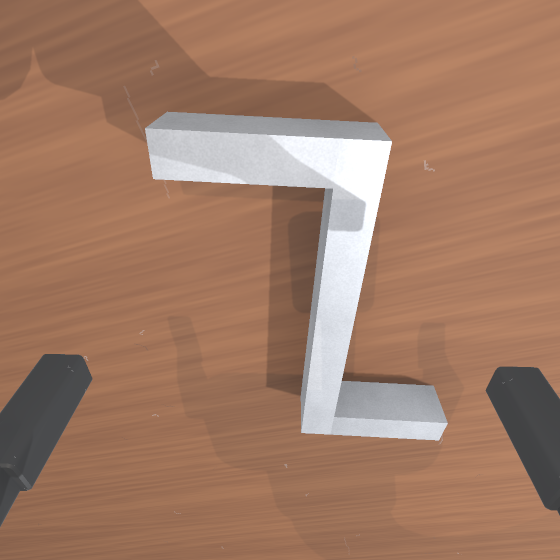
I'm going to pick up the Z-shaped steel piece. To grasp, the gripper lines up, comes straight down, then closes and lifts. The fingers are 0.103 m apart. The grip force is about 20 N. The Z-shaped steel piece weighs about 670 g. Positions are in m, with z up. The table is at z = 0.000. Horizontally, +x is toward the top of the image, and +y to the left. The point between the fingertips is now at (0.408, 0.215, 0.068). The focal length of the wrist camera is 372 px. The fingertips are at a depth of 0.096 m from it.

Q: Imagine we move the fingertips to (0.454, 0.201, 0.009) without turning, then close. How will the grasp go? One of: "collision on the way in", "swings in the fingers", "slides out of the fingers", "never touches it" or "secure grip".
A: collision on the way in

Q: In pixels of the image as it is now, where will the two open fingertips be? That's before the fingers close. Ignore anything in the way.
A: (174, 127) and (503, 131)
